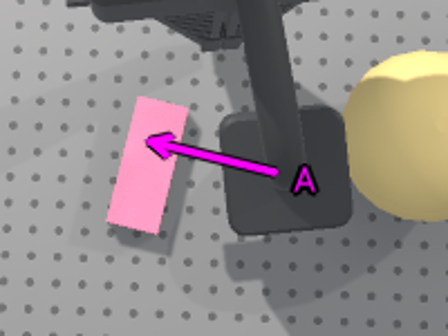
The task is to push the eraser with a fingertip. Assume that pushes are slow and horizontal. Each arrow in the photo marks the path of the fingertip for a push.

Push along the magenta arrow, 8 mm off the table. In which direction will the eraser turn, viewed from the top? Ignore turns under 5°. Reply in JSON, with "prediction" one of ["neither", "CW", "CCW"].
{"prediction": "CCW"}
